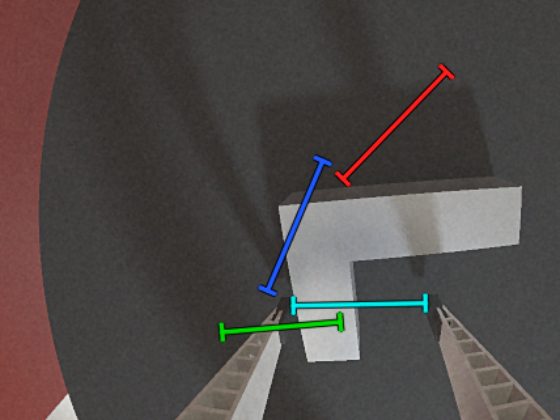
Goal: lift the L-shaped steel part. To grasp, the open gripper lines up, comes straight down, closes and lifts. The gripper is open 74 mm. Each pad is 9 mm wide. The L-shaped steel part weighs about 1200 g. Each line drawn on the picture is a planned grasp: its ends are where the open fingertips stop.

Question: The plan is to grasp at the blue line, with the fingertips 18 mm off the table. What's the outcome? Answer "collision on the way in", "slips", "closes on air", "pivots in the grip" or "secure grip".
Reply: slips
